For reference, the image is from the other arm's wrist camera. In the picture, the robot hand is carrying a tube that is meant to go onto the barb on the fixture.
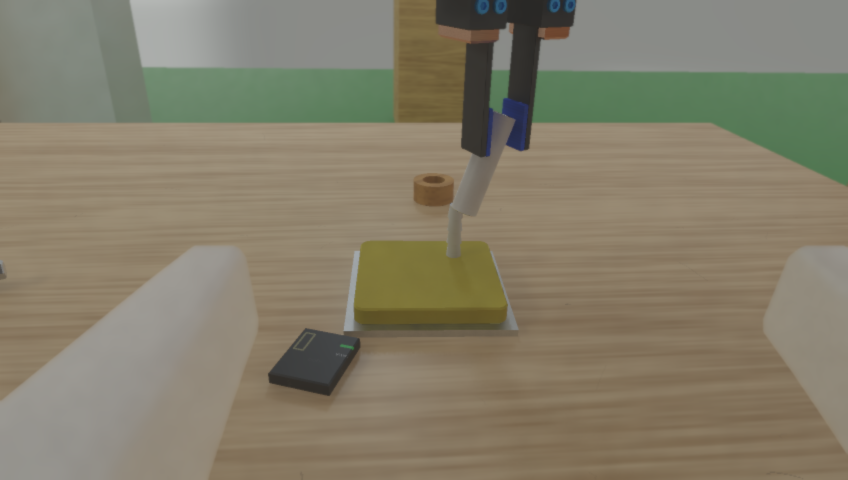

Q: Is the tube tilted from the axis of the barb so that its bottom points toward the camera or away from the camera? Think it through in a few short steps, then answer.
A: If it were straight, the tube would be seen about 67° from end-on
It's seen about 78° from end-on
Its rear end leans 78 - 67 = 11° away from the camera, so its bottom points toward the camera
Final answer: toward
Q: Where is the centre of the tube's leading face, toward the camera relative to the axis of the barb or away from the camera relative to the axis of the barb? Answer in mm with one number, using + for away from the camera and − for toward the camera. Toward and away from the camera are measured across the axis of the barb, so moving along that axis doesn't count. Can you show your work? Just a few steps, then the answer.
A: Bottom at [463, 211], barb at [456, 204]
Gap along the axis ≈ 3.0 mm
Pushed straight on, it lands at [463, 217]
Its miss has a component of 12.2 px toward the camera
Scale that way ≈ 0.82 px/mm
Offset = 12.2 / 0.82 = 14.9 mm
Final answer: -14.9
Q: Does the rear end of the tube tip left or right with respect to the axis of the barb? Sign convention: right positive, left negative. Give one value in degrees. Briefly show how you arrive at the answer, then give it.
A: Bottom at [463, 211]
30 mm back along its center line: [488, 149]
If it were straight, that would be at [467, 148]
The difference has a component of 21.3 px right
At about 2.28 px/mm, that's 21.3 / 2.28 = 9.3 mm
Its rear end leans asin(9.3 / 30) = 18° that way, so its bottom points left
Final answer: 18
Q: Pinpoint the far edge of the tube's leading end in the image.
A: [463, 208]
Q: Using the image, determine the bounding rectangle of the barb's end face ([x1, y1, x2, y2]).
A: [449, 202, 462, 207]
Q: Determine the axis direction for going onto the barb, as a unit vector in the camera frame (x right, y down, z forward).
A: [-0.02, 0.90, 0.44]
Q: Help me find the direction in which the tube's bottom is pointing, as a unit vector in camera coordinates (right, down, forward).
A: [-0.35, 0.90, 0.27]
